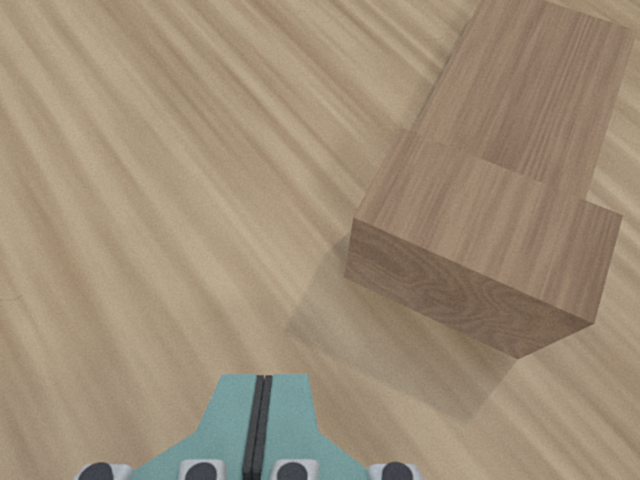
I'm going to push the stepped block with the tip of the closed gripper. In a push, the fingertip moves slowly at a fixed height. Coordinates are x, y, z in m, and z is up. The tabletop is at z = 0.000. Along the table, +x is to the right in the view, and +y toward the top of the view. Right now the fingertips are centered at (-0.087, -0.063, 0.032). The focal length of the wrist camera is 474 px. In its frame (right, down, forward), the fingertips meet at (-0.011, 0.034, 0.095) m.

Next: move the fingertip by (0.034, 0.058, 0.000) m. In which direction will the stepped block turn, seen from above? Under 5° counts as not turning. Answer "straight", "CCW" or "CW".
CW

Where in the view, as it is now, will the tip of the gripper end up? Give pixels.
(413, 165)

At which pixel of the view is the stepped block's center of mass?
(494, 167)

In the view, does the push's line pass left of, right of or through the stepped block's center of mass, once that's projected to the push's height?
Left of it

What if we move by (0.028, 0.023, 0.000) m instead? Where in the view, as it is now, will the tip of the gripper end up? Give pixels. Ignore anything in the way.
(399, 298)

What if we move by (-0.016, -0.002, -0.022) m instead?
(210, 425)

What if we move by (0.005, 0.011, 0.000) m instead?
(293, 354)
